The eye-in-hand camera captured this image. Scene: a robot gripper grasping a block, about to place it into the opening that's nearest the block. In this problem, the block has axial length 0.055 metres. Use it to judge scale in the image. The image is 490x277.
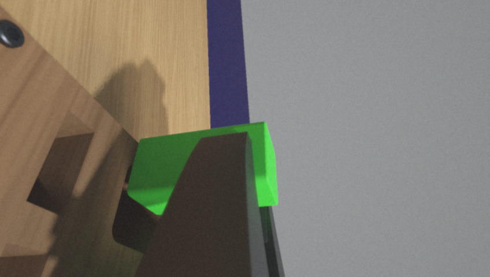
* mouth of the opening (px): (142,210)
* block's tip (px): (149,177)
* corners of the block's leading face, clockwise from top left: (140,137), (166,165), (158,215), (125,193)
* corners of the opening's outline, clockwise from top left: (130,159), (165,190), (153,257), (108,239)
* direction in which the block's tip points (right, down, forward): [-0.97, 0.13, 0.19]
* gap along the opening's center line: 1.1 mm
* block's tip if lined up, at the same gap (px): (144,210)
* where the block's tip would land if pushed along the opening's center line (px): (147,177)
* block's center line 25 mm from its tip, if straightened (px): (202,171)
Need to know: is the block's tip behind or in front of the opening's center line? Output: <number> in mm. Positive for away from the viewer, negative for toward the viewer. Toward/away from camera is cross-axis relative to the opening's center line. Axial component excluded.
+4.7
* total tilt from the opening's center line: 0.1 degrees
